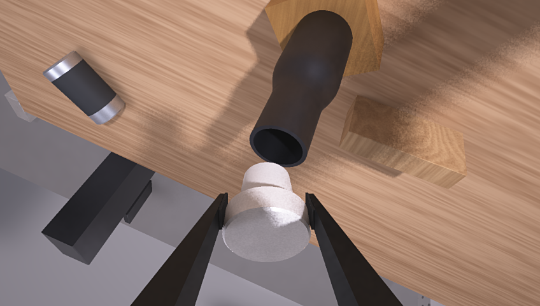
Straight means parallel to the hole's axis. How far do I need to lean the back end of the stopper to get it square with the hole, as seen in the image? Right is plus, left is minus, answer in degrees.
-15°
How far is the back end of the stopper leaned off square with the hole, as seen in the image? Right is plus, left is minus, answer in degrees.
15°
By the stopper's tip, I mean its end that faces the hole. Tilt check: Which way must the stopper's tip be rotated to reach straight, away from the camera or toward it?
The tip must be rotated 17° toward the camera.
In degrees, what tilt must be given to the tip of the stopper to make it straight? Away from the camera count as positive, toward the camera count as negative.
-17°
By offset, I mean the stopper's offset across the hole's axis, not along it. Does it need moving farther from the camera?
No.
